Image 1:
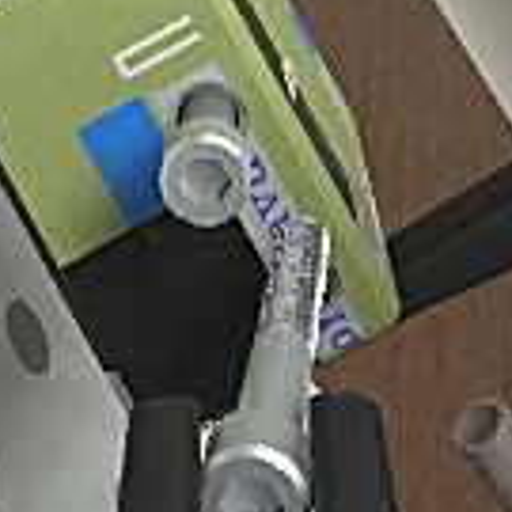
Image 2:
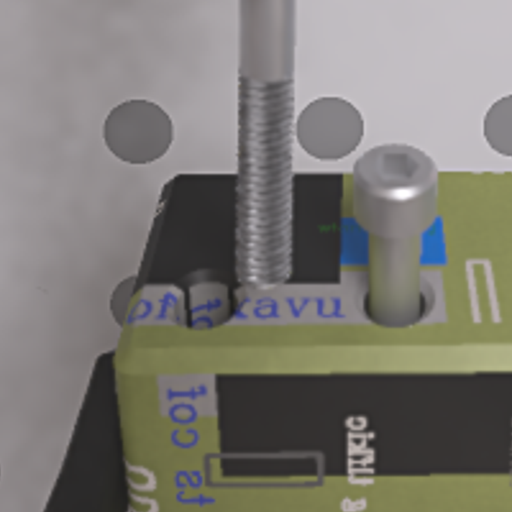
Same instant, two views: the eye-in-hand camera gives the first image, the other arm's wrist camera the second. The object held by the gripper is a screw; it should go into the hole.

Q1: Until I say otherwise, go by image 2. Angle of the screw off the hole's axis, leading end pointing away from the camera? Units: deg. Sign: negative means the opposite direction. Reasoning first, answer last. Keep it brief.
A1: If it were straight, the screw would be seen about 48° from end-on
It's seen about 56° from end-on
Its back end leans 56 - 48 = 8° away from the camera, so its leading end points toward the camera
Final answer: -8
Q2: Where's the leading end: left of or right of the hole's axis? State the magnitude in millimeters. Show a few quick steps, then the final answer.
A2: Leading end at (263, 274), hole at (205, 298)
Gap along the axis ≈ 5.9 mm
Pushed straight in, it lands at (265, 325)
Its miss has a component of 58.7 px right
Scale that way ≈ 10.78 px/mm
Offset = 58.7 / 10.78 = 5.4 mm
Final answer: right, 5.4 mm
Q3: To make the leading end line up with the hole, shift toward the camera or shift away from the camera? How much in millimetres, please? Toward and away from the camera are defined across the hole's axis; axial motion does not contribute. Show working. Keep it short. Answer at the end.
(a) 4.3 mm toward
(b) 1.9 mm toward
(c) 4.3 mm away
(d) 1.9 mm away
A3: Image 2: leading end at (263, 274), hole at (205, 298)
Image 1: leading end at (305, 243), hole at (301, 291)
Let g be the gap along the axis, d the offset away from image 2's camera, and s the offset to the right in image 2
s ≈ 5.4 mm
In image 2 it looks 1.3 mm out along the axis: 0.74 g + 0.67 d - 0.02 s = 1.3
In image 1 it looks 0.8 mm across the axis (right is positive): -0.85 d - 0.53 s = 0.8
Solving: g = 5.8 mm, d = -4.3 mm
Final answer: c
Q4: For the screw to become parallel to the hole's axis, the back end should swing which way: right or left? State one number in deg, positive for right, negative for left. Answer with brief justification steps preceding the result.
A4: Leading end at (263, 274)
20 mm back along its center line: (266, 66)
If it were straight, that would be at (254, 81)
The difference has a component of 14.2 px right
At about 11.75 px/mm, that's 14.2 / 11.75 = 1.2 mm
Its back end leans asin(1.2 / 20) = 3° that way, so its leading end points left
Final answer: -3
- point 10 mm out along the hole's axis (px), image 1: (306, 343)
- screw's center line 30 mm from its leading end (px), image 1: (266, 436)
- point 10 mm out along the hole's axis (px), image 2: (199, 211)
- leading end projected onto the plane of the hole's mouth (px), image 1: (301, 216)
